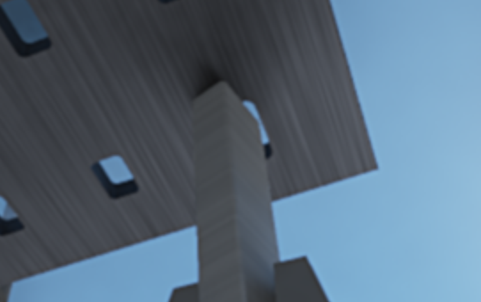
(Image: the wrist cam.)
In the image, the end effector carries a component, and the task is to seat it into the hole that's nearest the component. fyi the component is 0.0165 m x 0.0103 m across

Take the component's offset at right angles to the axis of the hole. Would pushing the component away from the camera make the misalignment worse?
No

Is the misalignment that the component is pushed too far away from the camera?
No

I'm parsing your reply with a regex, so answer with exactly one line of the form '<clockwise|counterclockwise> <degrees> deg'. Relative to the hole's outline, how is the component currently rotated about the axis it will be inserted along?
counterclockwise 15 deg

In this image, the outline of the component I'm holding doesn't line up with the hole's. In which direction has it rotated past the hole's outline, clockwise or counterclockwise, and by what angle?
Counterclockwise, 15°.

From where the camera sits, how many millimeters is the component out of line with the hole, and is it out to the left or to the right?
3 mm, to the left

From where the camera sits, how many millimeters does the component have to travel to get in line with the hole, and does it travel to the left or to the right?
3 mm, to the right

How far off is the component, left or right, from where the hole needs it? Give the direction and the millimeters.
3 mm left
